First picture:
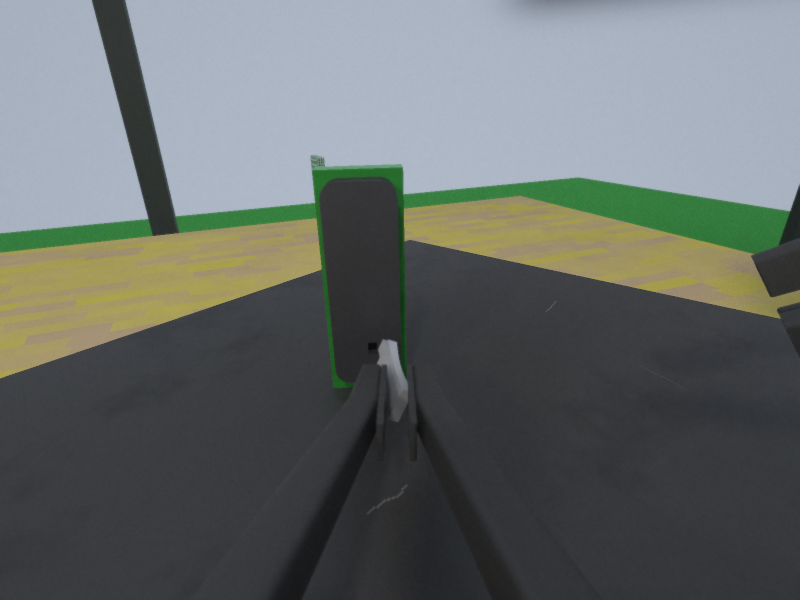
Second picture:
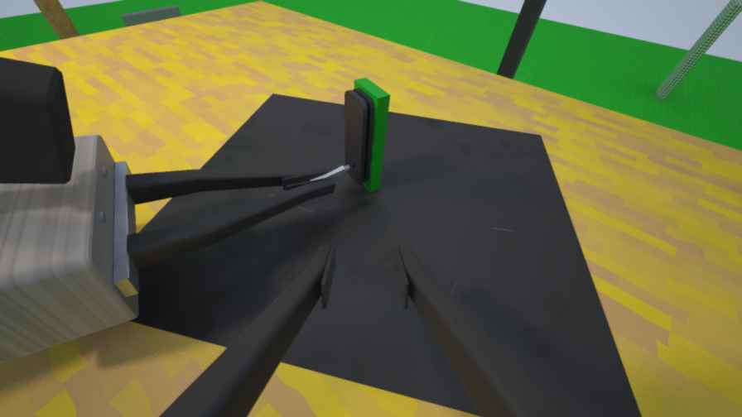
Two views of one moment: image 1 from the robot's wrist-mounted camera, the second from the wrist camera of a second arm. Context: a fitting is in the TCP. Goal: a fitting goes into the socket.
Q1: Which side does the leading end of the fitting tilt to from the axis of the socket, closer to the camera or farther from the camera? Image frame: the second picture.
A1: farther
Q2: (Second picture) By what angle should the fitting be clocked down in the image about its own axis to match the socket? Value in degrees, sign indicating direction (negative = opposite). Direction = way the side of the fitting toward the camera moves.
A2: -24.8
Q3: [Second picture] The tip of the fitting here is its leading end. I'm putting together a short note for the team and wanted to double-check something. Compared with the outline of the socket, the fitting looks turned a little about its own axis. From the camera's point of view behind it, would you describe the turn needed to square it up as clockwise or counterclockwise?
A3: Counterclockwise
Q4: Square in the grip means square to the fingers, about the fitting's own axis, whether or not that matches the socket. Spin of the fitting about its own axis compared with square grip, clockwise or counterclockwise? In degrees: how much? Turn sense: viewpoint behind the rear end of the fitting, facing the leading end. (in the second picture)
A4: 23.4° clockwise
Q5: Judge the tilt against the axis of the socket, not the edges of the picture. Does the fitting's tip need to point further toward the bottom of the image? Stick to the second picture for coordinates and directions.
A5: Yes
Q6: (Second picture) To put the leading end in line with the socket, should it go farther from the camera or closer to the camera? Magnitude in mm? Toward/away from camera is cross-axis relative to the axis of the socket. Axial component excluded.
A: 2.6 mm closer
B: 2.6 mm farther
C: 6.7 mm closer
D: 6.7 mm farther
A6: D
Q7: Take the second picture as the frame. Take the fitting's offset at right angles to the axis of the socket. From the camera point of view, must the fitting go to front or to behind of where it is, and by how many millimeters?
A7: To behind, 6.7 mm
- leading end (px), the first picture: (384, 345)
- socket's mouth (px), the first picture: (372, 348)
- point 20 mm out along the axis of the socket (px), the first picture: (373, 378)
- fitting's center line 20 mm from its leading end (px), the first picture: (392, 376)
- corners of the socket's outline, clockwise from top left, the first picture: (367, 342), (376, 342), (377, 354), (368, 354)
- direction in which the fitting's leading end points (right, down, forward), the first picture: [-0.16, -0.39, 0.91]
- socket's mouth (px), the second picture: (353, 166)
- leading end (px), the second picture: (348, 167)
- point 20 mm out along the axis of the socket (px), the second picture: (332, 174)
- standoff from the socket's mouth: 7.4 mm
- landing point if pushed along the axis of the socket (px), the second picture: (356, 164)
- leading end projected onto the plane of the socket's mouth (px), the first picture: (383, 335)
